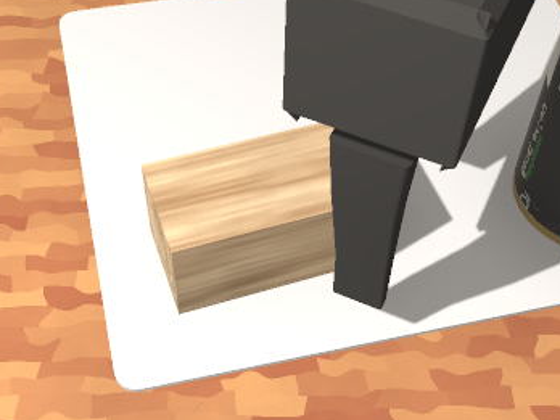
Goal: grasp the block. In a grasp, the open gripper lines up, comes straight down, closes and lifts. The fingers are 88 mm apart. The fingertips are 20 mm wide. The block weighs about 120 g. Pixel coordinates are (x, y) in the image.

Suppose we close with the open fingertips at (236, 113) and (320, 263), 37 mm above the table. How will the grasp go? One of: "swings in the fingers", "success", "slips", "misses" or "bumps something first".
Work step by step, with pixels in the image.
Way in: clear.
The fingers overlap it by 6 mm from their tips.
Width at the pads: 48 mm
Once gripped, the pads press on it head-on.
Weight: about 120 g
Center of mass: (272, 211), 3 mm horizontally from the middle of where it's gripped
The pads can hold that.
Answer: success
